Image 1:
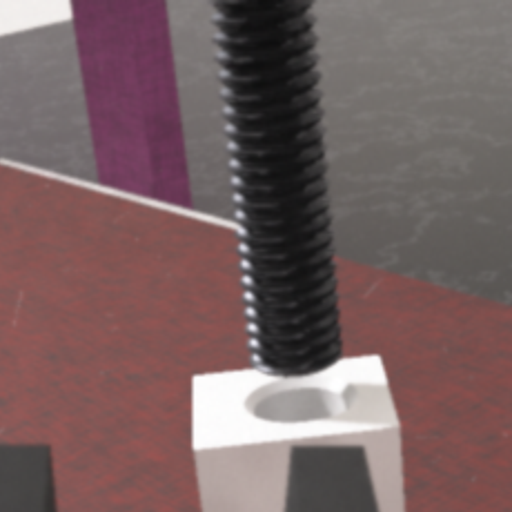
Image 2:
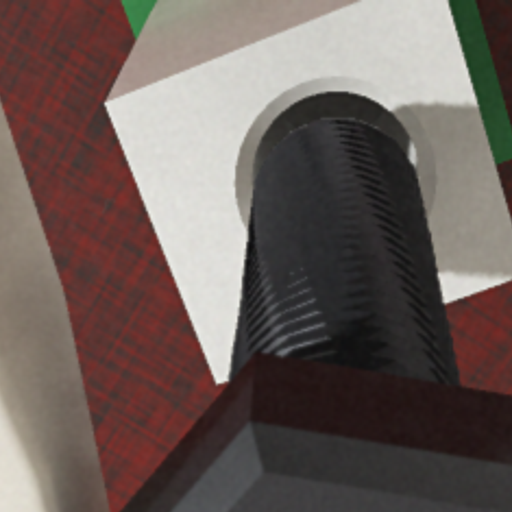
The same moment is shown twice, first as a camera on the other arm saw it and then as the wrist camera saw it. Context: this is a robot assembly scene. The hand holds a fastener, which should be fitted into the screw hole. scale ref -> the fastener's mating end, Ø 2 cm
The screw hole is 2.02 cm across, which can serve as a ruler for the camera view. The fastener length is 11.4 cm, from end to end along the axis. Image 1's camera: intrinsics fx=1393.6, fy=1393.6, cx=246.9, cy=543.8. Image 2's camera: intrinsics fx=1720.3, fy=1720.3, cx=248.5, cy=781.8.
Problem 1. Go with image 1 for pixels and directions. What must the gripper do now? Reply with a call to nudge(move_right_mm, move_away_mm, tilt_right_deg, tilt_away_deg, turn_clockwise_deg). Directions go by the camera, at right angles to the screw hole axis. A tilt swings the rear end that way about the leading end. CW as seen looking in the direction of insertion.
nudge(0.0, 0.1, 0, 0, 0)
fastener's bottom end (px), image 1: (296, 359)
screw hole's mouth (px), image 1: (300, 398)
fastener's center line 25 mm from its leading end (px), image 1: (285, 242)
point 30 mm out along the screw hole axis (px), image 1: (286, 260)
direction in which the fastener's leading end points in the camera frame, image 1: [0.11, 0.86, 0.50]
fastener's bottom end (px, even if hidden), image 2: (336, 203)
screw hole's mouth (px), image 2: (335, 183)
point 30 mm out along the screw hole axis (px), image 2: (337, 253)
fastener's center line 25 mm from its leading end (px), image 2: (338, 266)
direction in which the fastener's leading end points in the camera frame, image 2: [0.03, -0.54, 0.84]
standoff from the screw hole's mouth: 9 mm
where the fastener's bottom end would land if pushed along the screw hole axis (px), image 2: (335, 184)
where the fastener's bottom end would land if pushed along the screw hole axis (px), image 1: (300, 398)
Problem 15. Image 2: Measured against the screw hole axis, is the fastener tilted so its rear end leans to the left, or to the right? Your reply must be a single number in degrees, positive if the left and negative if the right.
0
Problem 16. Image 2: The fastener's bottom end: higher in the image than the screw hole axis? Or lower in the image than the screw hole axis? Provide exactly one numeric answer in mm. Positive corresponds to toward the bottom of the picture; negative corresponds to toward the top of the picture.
0
